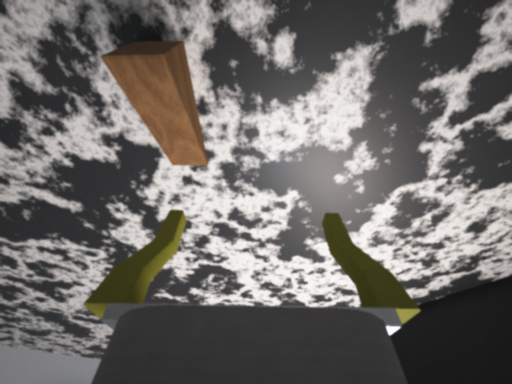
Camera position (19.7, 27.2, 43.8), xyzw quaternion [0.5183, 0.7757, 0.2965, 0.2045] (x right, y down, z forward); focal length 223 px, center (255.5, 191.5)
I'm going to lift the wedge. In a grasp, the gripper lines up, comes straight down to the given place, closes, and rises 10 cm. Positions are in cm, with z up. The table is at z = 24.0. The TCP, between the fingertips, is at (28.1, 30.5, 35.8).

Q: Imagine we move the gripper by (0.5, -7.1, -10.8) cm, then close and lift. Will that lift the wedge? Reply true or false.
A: true

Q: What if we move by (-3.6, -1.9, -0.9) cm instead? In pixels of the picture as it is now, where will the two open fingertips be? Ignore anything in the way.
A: (161, 139) and (328, 143)

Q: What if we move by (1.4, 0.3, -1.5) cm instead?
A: (192, 212) and (310, 215)

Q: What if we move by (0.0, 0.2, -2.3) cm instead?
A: (198, 188) and (318, 190)

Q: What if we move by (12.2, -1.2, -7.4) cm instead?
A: (170, 231) and (237, 232)

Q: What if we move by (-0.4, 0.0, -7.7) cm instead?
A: (210, 139) and (304, 141)

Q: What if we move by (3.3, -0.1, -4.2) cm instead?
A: (189, 201) and (286, 203)

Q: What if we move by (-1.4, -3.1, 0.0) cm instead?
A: (123, 180) and (284, 183)

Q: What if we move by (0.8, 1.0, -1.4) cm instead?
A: (203, 211) and (324, 213)
